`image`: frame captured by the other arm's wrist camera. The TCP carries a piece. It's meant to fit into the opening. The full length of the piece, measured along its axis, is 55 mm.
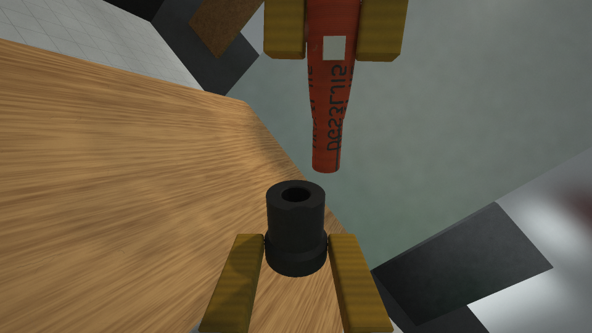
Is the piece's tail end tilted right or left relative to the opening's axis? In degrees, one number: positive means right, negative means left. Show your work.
Tip at x=325, y=167
30 mm back along its center line: x=331, y=42
If it were straight, that would be at x=331, y=42
The difference has a component of 0.0 px left
At about 4.6 px/mm, that's 0.0 / 4.6 = 0.0 mm
Its tail end leans asin(0.0 / 30) = 0° that way
Final answer: 0
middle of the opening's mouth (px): x=295, y=193
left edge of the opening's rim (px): x=281, y=193
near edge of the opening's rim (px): x=294, y=201
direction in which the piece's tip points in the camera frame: [0.01, 0.91, 0.41]
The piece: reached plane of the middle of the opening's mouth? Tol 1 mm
no
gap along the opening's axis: 9.0 mm
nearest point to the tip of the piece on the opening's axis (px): x=295, y=165
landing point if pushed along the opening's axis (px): x=324, y=196
